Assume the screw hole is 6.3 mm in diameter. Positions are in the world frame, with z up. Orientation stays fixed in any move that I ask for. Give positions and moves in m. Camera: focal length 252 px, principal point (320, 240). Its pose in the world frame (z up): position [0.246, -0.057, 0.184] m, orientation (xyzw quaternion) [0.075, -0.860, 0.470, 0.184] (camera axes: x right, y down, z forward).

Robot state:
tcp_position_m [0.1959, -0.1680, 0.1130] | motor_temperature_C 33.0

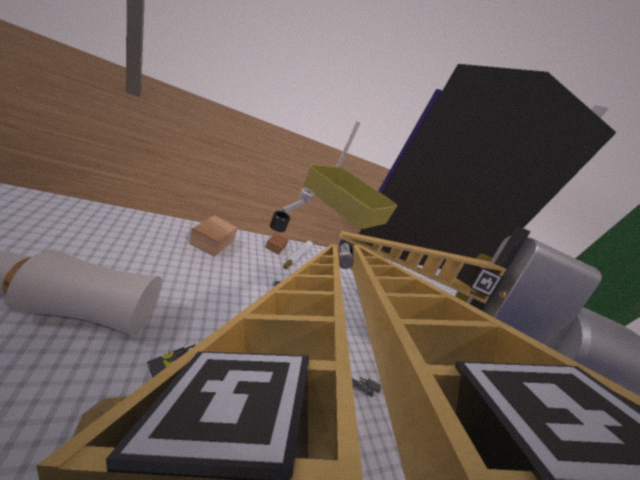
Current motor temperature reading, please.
33.0 C

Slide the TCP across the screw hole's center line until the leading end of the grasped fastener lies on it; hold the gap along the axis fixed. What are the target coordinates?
[0.1926, -0.1664, 0.1108]
